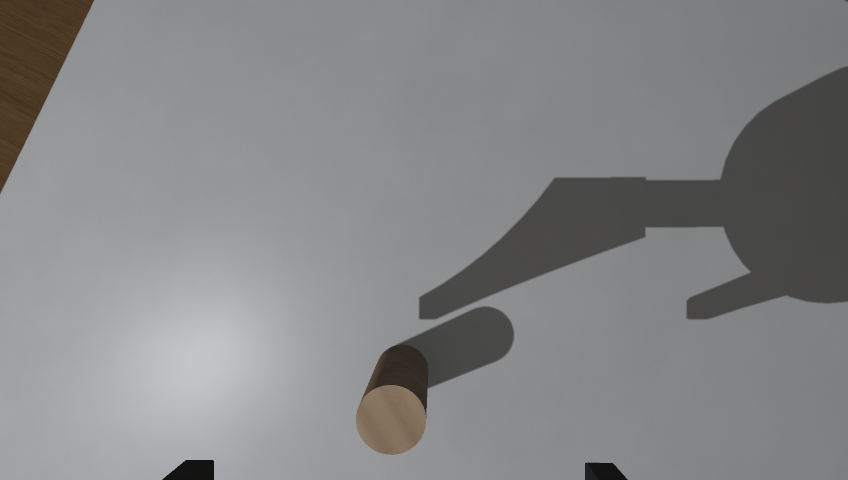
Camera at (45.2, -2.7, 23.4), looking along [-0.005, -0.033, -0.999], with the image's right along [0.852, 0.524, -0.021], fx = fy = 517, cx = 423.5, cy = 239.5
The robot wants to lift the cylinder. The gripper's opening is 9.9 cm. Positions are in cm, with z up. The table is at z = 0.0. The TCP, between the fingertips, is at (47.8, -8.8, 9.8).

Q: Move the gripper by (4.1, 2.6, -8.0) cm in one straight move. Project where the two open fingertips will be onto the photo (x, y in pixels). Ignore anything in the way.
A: (408, 381) and (645, 382)

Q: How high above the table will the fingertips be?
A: 1.8 cm

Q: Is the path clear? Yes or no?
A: No
